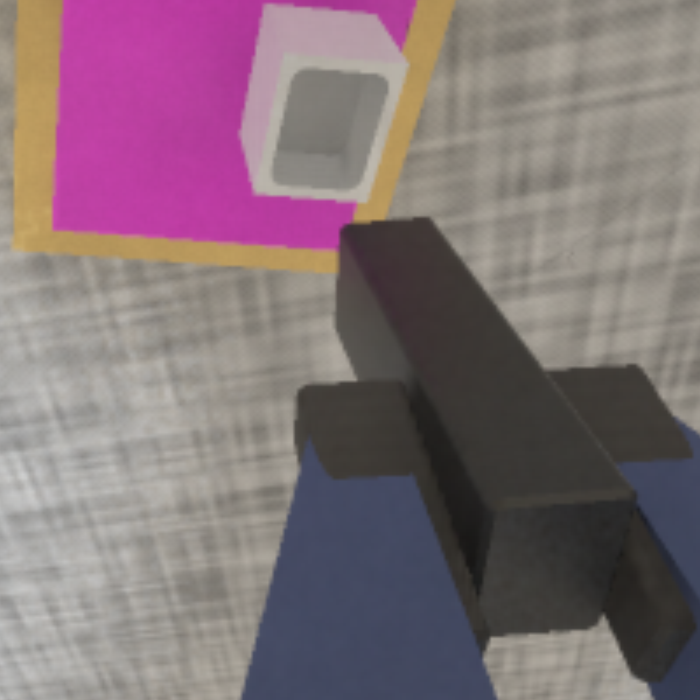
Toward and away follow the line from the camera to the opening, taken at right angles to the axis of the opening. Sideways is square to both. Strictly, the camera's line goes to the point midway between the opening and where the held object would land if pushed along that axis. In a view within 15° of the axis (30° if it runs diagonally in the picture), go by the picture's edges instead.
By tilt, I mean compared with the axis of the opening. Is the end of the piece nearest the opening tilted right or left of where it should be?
left
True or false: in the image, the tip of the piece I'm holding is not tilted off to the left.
False
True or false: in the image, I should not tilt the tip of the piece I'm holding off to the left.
True
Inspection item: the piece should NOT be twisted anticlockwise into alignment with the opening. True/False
True
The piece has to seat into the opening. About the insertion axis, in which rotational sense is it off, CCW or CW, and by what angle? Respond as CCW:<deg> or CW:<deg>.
CCW:10
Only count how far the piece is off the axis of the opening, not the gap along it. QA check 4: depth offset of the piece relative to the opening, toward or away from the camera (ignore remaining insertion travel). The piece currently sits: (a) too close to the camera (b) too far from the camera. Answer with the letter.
b
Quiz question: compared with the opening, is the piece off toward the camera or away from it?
Away from it
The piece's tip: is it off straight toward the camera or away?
Away, by 6°.
